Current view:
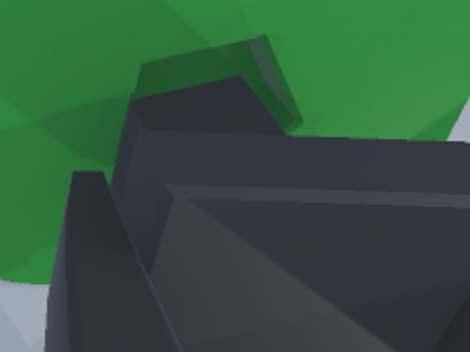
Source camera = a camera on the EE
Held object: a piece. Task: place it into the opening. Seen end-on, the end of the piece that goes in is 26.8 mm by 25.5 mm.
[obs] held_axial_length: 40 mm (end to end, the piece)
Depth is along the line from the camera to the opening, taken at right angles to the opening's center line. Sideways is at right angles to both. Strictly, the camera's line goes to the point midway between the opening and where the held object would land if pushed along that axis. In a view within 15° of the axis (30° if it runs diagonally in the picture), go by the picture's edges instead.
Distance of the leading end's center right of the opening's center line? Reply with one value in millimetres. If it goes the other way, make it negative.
-4.3
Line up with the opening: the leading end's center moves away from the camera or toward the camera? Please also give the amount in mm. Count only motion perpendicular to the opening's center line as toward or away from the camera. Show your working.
Leading end at (187, 143), opening at (205, 119)
Gap along the axis ≈ 1.7 mm
Pushed straight in, it lands at (184, 137)
Its miss has a component of 6.2 px away from the camera
Scale that way ≈ 4.88 px/mm
Offset = 6.2 / 4.88 = 1.3 mm
Answer: 1.3 mm toward
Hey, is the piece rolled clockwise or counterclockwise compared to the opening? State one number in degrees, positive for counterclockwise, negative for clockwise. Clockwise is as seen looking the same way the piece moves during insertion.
0
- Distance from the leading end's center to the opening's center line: 4.5 mm
